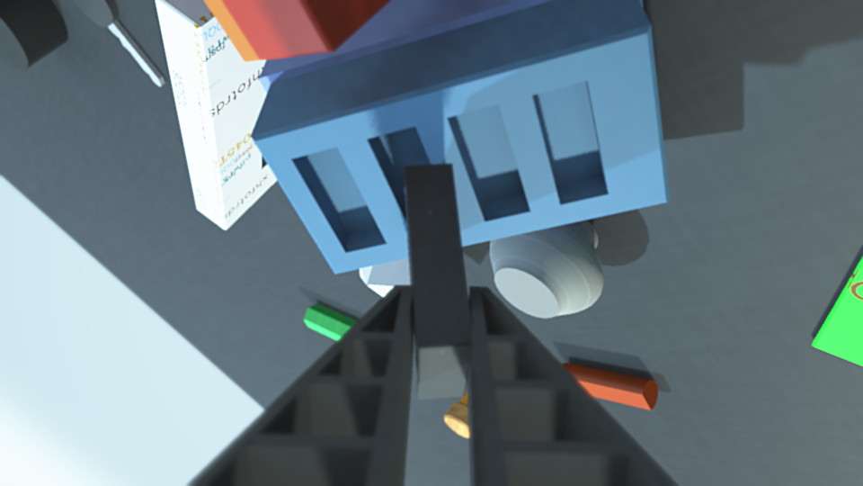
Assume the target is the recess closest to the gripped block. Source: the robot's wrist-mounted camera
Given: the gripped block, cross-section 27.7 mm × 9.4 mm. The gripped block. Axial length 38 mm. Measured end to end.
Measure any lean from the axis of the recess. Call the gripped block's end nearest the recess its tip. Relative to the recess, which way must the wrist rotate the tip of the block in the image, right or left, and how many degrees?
Right, 7 degrees
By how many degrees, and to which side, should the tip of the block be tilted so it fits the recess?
7° to the right
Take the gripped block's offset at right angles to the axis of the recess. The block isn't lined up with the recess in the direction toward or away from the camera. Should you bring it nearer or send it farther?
Nearer
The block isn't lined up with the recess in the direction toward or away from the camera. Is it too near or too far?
Too far
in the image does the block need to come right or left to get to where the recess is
left
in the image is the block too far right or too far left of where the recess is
too far right
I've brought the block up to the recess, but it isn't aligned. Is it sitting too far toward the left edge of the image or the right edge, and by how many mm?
The right edge, 3.1 mm
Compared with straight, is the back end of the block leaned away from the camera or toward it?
Away from the camera
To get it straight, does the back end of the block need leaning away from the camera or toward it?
Toward the camera
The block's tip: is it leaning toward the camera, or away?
toward
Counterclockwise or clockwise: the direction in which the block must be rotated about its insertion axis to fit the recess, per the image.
counterclockwise
